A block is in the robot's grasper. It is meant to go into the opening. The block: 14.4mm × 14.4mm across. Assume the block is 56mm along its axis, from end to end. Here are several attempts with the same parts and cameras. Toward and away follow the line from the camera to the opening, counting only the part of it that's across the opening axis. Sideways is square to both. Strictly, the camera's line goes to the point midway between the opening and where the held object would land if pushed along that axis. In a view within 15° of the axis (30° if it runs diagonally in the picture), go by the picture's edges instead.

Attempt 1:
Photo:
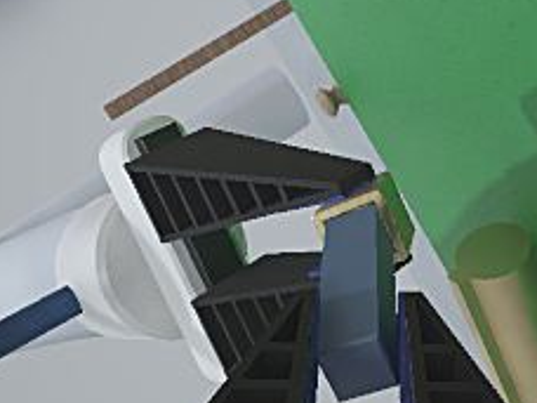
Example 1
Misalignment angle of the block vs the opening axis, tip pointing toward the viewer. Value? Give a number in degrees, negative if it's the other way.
+8.8
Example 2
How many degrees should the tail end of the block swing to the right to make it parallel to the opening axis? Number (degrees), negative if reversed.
-12.9
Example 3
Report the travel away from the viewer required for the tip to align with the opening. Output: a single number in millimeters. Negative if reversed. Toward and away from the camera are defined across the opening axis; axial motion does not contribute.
+1.9
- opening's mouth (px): [360, 236]
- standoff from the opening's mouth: 2.2 mm

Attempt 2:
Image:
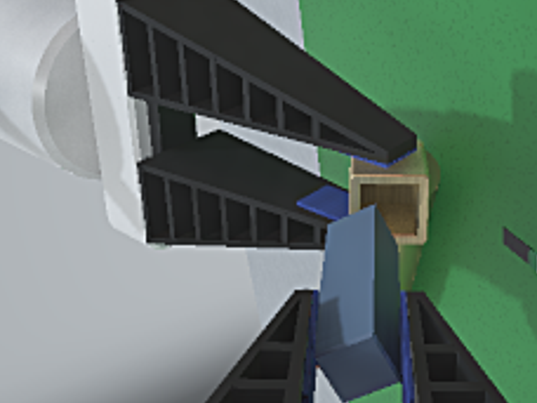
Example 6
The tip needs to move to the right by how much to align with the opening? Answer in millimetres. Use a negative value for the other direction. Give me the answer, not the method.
+7.2
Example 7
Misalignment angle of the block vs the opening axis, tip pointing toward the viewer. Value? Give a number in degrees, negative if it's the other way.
-0.6
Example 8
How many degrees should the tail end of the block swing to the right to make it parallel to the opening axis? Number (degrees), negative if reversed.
+1.1
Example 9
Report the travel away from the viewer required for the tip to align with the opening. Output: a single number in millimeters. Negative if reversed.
-6.8
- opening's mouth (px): [389, 210]
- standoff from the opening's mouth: 0.3 mm
